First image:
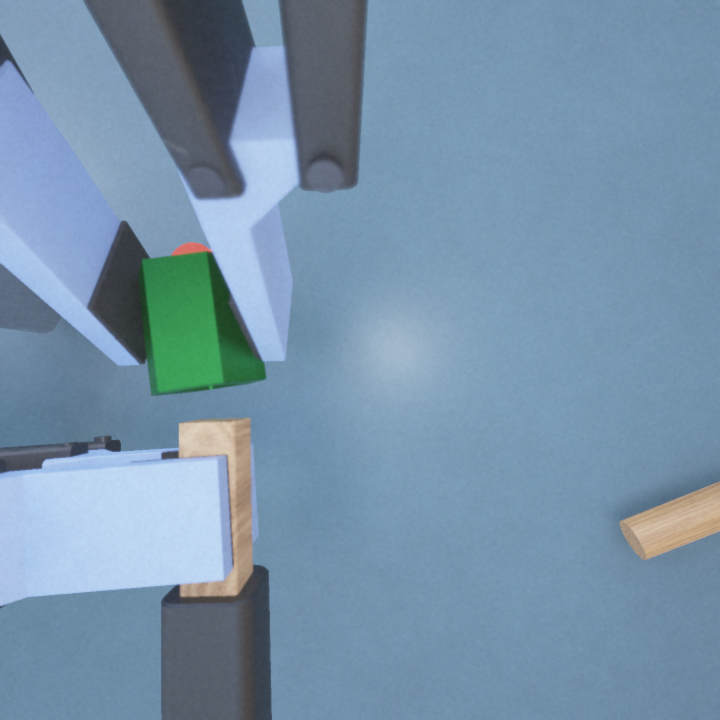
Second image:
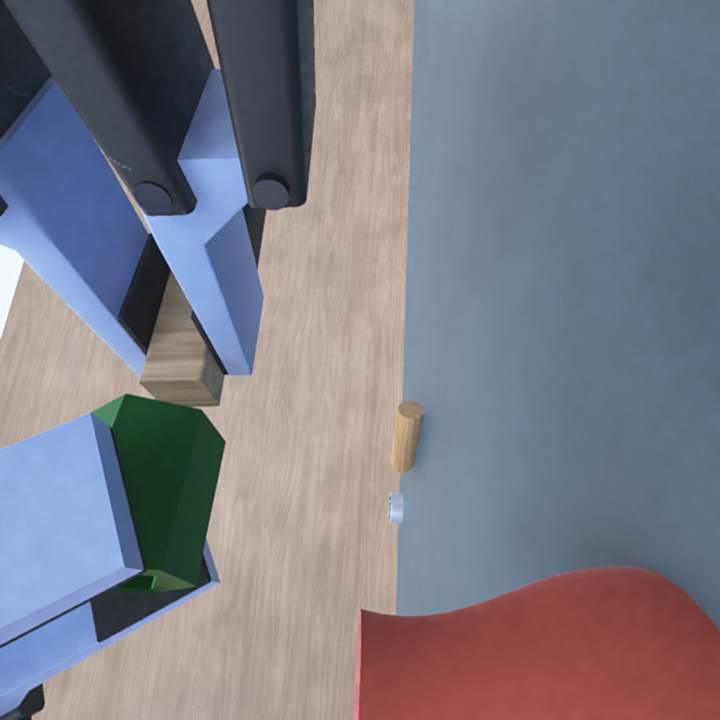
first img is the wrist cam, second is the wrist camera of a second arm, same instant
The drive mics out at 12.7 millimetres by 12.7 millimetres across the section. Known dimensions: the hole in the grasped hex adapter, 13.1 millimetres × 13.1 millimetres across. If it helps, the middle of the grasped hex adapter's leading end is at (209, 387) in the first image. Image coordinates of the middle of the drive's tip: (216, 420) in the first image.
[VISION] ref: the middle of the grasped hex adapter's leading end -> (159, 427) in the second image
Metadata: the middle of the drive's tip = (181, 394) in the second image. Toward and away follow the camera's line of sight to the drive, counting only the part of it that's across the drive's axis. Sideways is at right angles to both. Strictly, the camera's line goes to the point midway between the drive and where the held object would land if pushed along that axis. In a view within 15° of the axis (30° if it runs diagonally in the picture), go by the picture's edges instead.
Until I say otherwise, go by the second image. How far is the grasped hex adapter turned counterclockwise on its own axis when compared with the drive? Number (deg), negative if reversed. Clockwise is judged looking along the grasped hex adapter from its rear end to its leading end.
-27
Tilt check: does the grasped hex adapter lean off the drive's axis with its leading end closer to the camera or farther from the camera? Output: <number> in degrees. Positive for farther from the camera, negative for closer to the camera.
6
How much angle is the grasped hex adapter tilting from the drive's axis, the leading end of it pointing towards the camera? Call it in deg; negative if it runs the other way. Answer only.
-6
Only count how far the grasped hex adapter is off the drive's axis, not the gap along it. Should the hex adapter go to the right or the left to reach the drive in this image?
The right
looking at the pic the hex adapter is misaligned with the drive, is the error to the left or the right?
to the left
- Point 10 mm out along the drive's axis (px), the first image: (215, 377)
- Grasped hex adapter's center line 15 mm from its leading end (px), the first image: (201, 323)
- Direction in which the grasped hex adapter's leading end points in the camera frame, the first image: [0.15, 0.99, -0.06]
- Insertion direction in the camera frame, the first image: [0.03, 1.00, -0.06]
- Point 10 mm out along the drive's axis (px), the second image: (171, 440)
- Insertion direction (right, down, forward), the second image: [-0.01, -0.86, 0.51]
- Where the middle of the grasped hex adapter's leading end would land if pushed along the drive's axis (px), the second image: (168, 393)
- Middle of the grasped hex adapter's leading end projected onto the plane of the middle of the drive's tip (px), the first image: (209, 421)
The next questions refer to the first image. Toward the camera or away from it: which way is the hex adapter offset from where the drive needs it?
Toward
